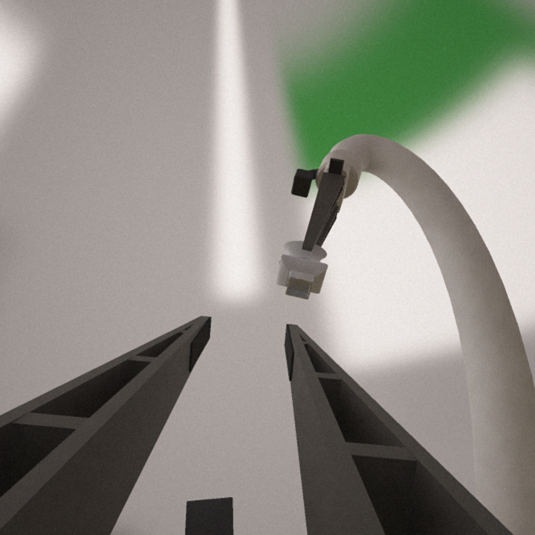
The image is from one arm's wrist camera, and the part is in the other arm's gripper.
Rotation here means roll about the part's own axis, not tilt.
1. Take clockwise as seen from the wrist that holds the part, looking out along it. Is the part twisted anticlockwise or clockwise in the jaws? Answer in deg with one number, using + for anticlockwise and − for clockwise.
5

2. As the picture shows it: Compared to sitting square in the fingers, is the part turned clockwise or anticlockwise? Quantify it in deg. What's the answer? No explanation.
clockwise, 5°
